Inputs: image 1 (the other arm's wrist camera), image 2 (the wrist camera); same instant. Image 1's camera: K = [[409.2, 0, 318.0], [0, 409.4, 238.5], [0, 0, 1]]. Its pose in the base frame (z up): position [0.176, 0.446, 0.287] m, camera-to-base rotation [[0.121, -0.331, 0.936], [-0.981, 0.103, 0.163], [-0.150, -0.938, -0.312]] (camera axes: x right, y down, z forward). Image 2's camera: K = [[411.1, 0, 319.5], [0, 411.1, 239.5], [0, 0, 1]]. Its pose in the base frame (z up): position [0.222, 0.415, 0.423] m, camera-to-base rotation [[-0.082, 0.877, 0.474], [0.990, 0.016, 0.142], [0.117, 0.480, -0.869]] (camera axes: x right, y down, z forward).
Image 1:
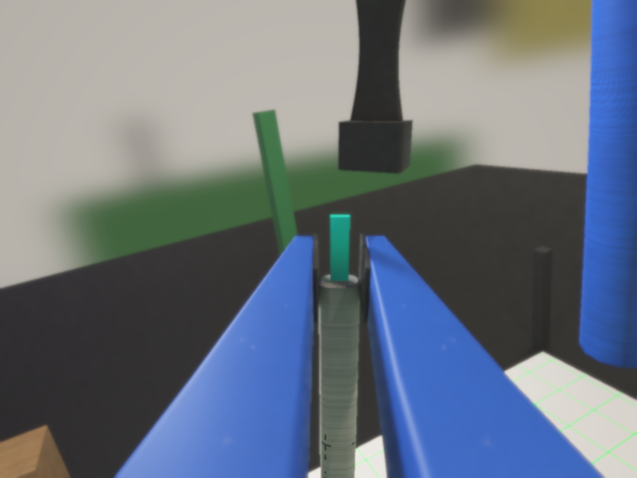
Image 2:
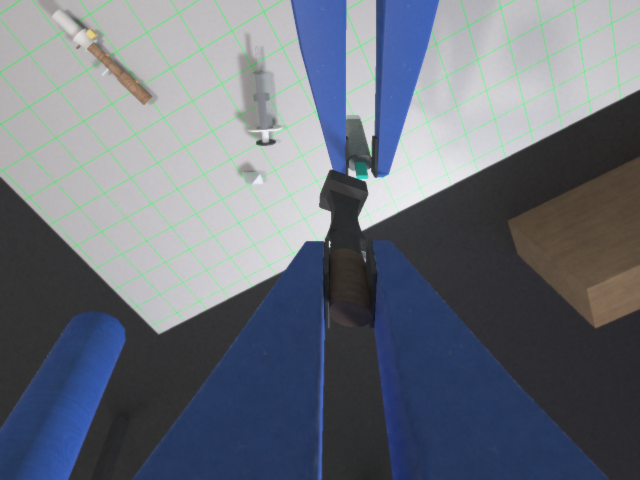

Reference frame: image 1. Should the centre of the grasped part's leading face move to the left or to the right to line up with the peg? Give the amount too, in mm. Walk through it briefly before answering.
Leading end at [374, 168], peg at [340, 215]
Gap along the axis ≈ 12.4 mm
Pushed straight on, it lands at [372, 215]
Its miss has a component of 32.9 px to the right
Scale that way ≈ 3.81 px/mm
Offset = 32.9 / 3.81 = 8.6 mm
=> 8.6 mm left
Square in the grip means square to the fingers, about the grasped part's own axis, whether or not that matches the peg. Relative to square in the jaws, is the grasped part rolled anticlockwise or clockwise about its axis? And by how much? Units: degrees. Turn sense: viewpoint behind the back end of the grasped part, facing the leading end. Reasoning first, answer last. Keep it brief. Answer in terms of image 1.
Across its leading end, its midline runs from [344, 166] to [406, 170]
Square in the fingers, that would run from [343, 168] to [406, 168]
So it's rolled about 21° clockwise
=> 21° clockwise
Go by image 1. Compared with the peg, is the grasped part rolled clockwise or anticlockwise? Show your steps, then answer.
Across its leading end, its midline runs from [344, 166] to [406, 170]
Matched to the peg, that would run from [343, 168] to [406, 168]
So it's rolled about 21° clockwise
=> clockwise
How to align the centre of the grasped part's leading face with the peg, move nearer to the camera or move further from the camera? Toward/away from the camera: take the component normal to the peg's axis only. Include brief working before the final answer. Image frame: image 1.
Image 1: leading end at [374, 168], peg at [340, 215]
Image 2: leading end at [342, 188], peg at [362, 177]
Let g be the gap along the axis, d the offset away from image 1's camera, and s the offset to the right in image 1
s ≈ 8.6 mm
In image 1 it looks 12.1 mm out along the axis: 0.96 g + 0.27 d - 0.01 s = 12.1
In image 2 it looks 3.0 mm out along the axis: 0.35 g + 0.9 d - 0.25 s = 3.0
Solving: g = 12.4 mm, d = 0.9 mm
=> nearer
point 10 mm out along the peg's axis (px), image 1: [340, 178]
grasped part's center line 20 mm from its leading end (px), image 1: [377, 84]
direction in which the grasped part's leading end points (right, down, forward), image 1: [0.01, 0.95, 0.32]
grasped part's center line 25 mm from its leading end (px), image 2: [344, 215]
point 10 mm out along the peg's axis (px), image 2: [364, 185]
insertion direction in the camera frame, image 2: [0.03, -0.48, 0.87]
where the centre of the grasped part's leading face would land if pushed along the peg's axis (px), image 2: [342, 177]
